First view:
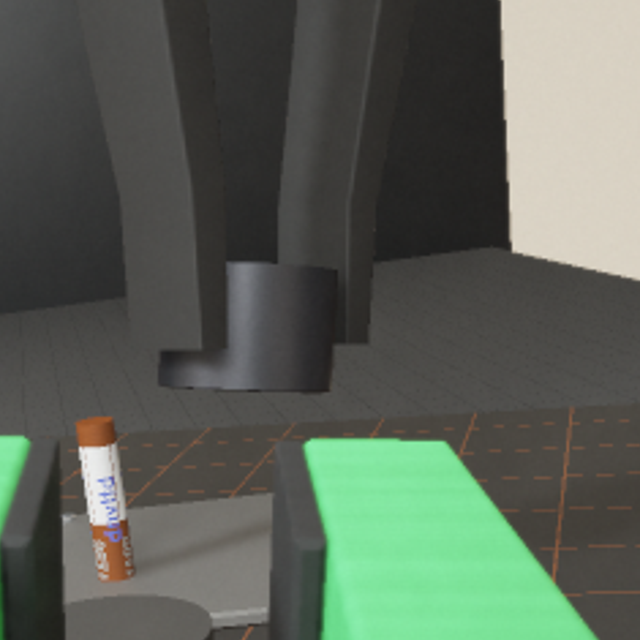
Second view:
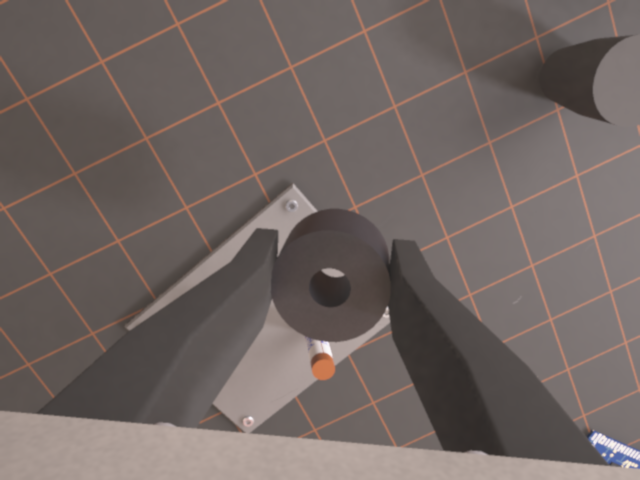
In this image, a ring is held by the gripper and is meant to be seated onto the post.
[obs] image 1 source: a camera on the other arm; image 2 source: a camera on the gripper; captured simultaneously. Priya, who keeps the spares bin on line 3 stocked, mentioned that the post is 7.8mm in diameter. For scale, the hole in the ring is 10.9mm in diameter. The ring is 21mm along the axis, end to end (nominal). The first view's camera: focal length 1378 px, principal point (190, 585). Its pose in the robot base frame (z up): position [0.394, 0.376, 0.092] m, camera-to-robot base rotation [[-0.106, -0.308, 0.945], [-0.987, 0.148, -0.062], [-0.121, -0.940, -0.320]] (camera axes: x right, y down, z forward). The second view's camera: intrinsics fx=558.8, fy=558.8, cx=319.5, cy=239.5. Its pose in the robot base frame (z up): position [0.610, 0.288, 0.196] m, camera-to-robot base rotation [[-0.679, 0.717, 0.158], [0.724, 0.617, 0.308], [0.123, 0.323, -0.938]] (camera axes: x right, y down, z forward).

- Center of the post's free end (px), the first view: (94, 421)
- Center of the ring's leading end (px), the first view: (244, 389)
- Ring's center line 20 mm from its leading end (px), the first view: (249, 275)
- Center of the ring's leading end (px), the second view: (335, 259)
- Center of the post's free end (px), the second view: (323, 369)
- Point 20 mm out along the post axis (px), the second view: (332, 406)
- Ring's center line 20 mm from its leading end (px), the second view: (330, 286)
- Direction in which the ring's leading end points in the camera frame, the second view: [0.10, -0.31, 0.94]
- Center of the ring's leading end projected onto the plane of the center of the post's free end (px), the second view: (331, 249)
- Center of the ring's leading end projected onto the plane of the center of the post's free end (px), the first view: (249, 435)

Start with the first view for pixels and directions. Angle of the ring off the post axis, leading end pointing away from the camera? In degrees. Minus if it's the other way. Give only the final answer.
-9

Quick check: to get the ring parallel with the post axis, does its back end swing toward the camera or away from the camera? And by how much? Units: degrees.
Toward, 9°

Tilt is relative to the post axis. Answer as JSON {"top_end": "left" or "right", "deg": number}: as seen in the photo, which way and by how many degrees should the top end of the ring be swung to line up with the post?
{"top_end": "left", "deg": 9}

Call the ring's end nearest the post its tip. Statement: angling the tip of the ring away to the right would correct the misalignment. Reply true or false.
true

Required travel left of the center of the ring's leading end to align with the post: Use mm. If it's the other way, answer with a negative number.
29

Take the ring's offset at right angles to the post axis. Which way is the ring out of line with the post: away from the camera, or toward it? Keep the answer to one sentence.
It is out of line toward the camera.

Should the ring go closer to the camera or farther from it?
Farther
